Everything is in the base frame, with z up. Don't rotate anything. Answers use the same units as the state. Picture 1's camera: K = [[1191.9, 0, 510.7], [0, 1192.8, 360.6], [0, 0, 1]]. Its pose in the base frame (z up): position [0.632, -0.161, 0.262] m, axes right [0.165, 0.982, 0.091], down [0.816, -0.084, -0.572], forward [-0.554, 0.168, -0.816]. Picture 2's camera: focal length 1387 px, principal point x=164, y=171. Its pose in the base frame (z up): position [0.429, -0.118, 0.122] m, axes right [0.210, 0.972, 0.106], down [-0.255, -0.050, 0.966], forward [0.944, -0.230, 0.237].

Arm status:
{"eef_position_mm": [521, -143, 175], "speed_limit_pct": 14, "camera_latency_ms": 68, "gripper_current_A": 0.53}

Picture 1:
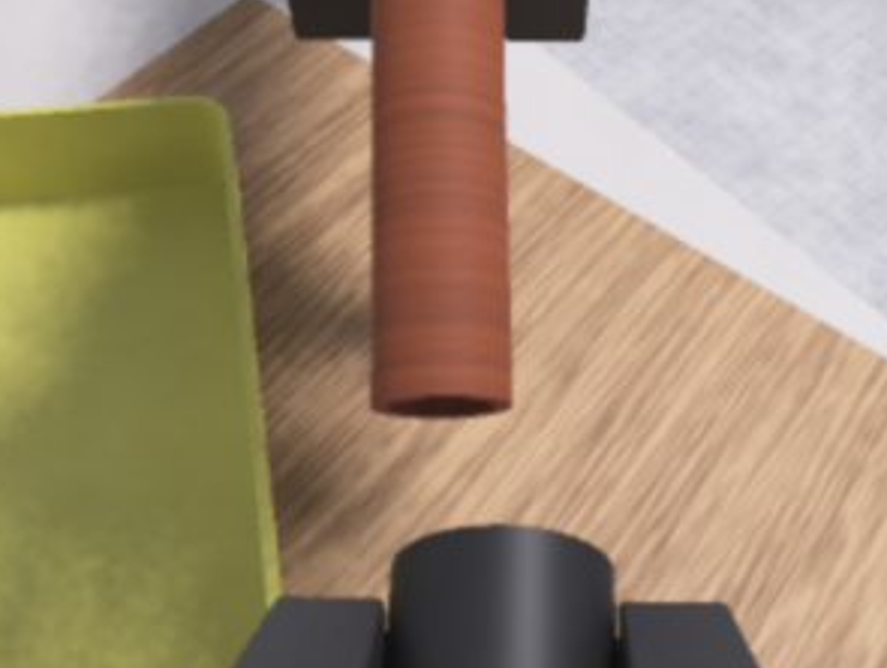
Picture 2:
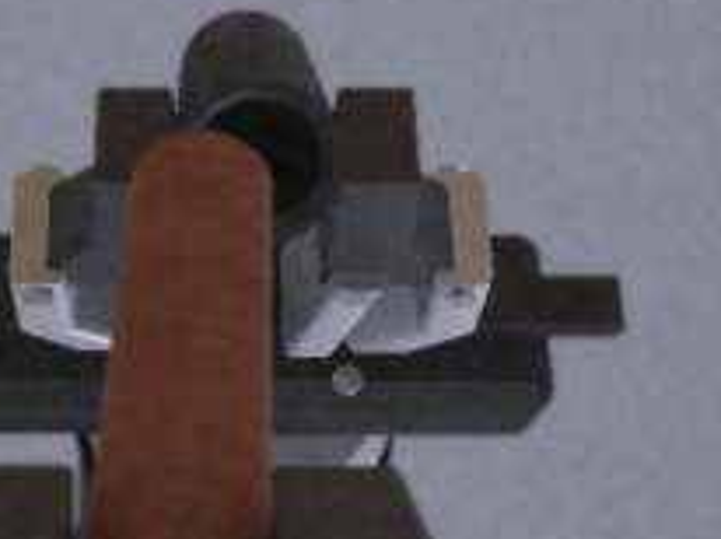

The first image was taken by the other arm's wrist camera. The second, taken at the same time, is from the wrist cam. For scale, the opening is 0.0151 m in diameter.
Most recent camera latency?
68 ms
